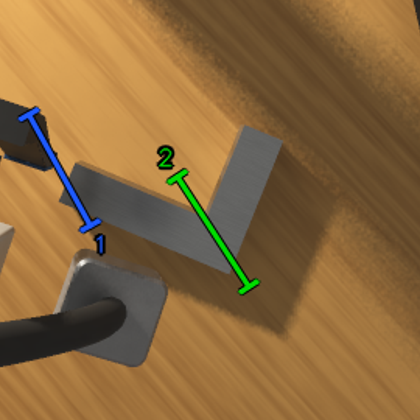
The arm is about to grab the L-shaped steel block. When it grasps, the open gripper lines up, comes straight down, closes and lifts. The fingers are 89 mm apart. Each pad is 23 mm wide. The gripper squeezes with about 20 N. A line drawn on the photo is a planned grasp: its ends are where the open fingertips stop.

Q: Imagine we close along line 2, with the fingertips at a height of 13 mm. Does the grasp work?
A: Yes.
